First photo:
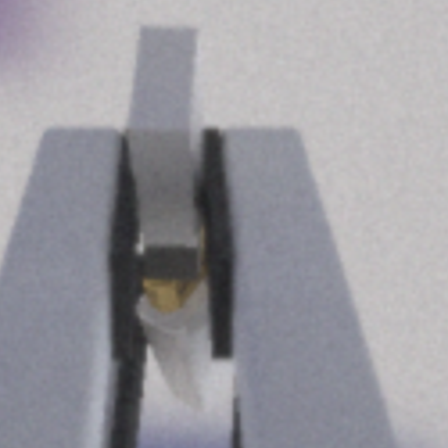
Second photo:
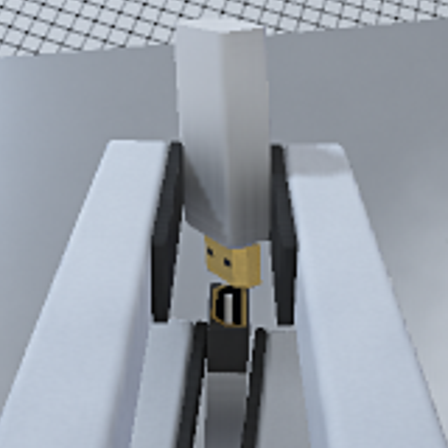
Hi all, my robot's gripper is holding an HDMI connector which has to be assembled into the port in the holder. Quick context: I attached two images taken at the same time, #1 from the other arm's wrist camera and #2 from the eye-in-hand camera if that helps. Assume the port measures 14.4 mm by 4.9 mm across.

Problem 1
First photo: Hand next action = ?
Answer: Swing the HDMI connector's tail end 5° left and 4° toward the camera, pivoting on its leading end. Turn it 31° clockwise, as seen from its tail end. Then guide it straight in.
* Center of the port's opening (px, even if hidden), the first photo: (177, 233)
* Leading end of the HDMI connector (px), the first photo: (179, 255)
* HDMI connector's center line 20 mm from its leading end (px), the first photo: (195, 308)
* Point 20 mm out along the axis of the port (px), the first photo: (183, 297)
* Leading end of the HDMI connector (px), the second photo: (230, 275)
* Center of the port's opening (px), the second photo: (229, 304)
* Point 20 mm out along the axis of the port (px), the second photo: (233, 209)
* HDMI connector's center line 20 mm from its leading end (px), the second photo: (225, 173)
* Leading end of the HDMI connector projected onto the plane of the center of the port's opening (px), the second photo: (229, 304)
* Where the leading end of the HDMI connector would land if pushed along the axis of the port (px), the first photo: (177, 233)
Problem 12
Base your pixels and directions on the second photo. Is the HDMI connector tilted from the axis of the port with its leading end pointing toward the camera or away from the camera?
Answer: Toward
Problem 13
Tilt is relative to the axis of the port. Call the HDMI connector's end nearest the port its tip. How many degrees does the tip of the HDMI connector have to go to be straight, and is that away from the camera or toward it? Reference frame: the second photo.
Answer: 4°, away from the camera
